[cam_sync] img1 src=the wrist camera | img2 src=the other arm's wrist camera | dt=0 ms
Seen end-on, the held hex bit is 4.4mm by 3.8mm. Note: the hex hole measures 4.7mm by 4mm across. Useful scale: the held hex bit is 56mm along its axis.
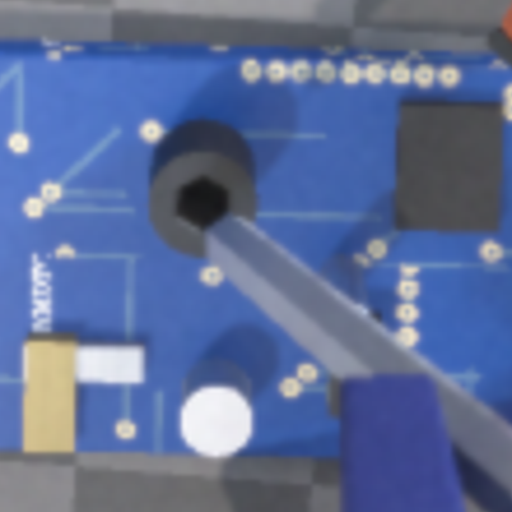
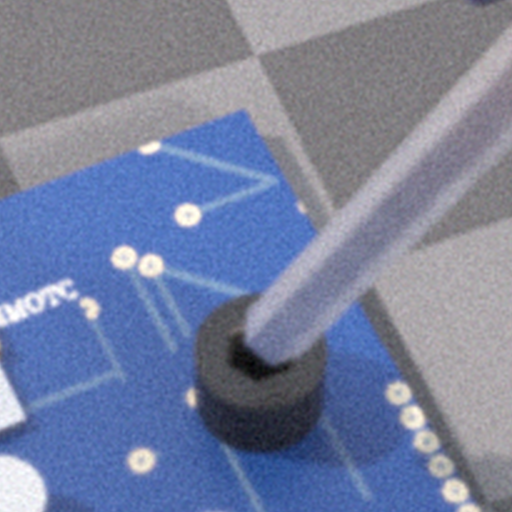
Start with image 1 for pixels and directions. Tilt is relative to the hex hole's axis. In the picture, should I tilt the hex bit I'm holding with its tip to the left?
No
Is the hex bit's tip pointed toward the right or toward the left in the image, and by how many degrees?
Toward the left, 16°
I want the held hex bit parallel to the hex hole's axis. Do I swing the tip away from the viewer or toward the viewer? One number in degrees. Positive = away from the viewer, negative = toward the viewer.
-14
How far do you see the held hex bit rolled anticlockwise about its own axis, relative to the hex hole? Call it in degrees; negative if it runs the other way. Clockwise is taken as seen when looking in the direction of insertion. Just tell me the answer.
2
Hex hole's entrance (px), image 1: (202, 205)
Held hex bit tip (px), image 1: (229, 241)
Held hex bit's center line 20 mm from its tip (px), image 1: (314, 313)
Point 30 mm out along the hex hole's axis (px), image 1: (202, 428)
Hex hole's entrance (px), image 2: (260, 349)
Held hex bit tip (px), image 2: (272, 334)
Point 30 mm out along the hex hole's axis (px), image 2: (268, 75)
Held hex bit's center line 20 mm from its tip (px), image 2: (395, 207)
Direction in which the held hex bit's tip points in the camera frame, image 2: [-0.38, 0.36, 0.85]
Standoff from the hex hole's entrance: 5 mm
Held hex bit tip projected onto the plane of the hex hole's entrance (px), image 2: (271, 376)
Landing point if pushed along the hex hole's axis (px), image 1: (228, 208)
